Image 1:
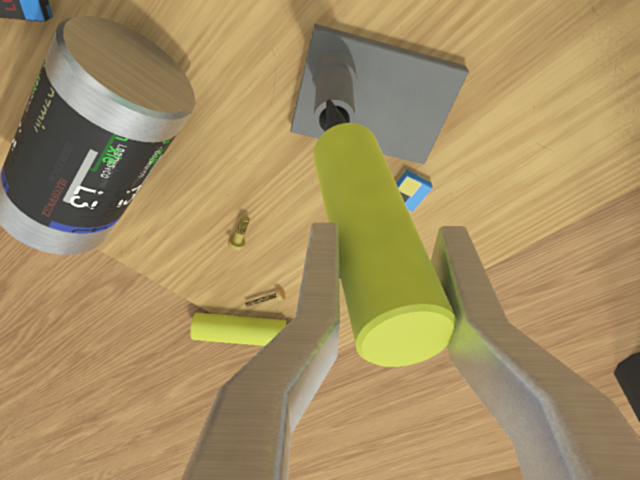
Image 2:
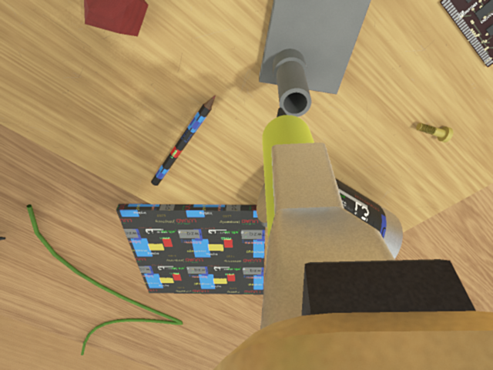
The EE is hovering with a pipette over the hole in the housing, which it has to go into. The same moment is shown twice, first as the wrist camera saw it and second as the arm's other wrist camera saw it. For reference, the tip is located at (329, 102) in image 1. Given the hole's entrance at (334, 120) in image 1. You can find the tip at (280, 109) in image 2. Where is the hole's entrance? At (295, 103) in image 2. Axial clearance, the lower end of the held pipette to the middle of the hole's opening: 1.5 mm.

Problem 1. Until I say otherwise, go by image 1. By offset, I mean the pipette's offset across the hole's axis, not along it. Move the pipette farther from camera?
Yes

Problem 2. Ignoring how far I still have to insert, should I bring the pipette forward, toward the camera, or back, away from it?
I should bring it back.

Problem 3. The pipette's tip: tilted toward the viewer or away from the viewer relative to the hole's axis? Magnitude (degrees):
2° toward

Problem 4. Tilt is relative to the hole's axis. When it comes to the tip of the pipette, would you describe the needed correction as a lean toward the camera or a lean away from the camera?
Away

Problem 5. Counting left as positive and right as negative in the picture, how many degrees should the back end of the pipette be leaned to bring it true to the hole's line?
9°

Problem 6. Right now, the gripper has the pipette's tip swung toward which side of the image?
Left
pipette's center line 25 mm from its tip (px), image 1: (339, 135)
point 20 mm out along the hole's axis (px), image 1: (334, 145)
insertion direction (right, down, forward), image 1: [0.03, -0.66, 0.75]
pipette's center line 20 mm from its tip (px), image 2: (283, 123)
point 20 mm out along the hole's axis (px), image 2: (298, 123)
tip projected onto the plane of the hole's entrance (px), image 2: (280, 108)
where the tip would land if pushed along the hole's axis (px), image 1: (329, 100)
